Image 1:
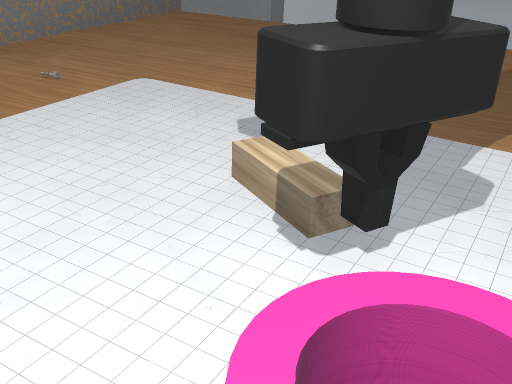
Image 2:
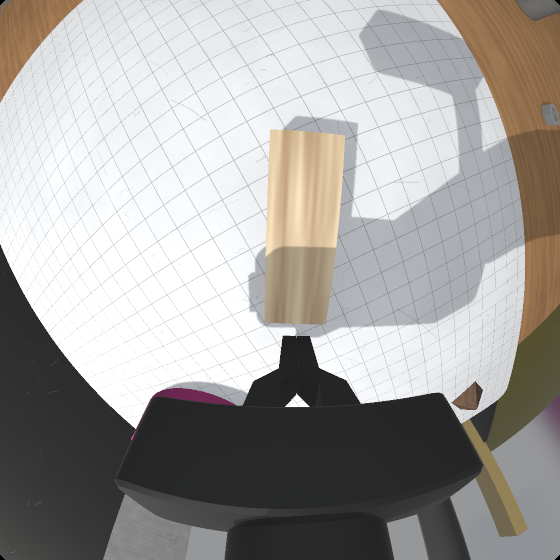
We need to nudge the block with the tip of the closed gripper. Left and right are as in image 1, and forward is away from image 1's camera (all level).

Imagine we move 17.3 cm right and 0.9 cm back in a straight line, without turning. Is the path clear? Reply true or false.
true
